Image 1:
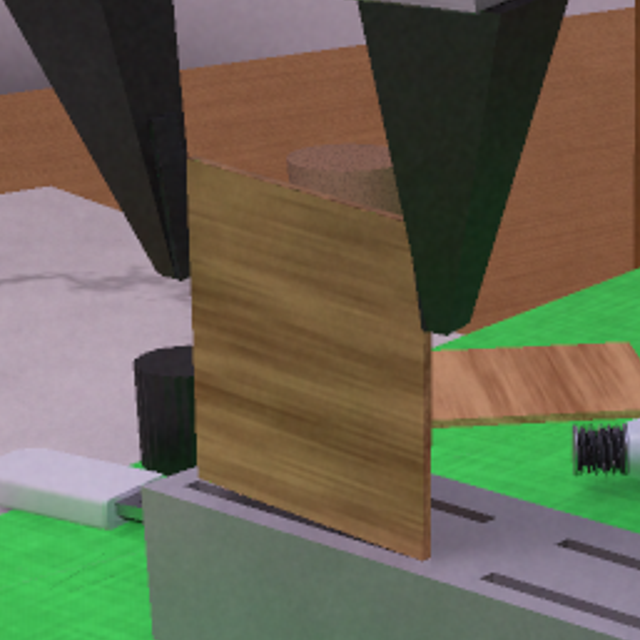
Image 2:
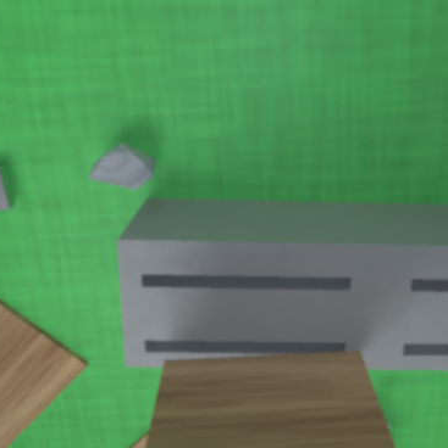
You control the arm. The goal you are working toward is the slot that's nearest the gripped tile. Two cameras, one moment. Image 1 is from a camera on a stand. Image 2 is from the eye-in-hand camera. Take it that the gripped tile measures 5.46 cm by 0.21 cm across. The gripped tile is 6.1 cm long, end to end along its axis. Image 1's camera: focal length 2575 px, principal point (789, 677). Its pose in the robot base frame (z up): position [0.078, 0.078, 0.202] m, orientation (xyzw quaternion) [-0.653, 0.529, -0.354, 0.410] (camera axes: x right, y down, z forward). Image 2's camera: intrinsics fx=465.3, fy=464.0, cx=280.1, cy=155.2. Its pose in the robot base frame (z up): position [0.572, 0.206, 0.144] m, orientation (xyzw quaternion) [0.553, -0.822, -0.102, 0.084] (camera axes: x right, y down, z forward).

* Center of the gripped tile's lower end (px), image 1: (311, 517)
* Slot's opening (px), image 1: (298, 517)
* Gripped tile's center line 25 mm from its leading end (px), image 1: (309, 387)
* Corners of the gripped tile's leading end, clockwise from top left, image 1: (198, 479), (207, 476), (429, 558), (421, 561)
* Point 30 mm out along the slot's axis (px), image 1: (290, 359)
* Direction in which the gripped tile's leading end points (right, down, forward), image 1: [-0.07, 0.89, 0.45]
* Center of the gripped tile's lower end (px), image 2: (264, 358)
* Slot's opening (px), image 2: (245, 347)
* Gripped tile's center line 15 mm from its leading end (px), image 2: (267, 399)
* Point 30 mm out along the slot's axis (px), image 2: (239, 437)
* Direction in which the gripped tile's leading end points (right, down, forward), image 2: [-0.08, -0.27, 0.96]
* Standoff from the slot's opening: 1.8 mm
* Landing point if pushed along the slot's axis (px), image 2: (264, 353)
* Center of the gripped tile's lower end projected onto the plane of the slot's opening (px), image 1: (311, 526)
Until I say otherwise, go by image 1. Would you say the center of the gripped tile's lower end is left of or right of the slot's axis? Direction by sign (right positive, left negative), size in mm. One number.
2.2
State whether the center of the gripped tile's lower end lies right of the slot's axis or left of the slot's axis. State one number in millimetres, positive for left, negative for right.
-2.2
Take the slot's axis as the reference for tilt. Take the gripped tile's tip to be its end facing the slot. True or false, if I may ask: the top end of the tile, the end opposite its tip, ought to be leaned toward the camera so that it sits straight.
False
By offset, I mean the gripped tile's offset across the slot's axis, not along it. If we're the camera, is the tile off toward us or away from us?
toward us
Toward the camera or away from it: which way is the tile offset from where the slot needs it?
Toward
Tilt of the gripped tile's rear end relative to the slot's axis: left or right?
Right
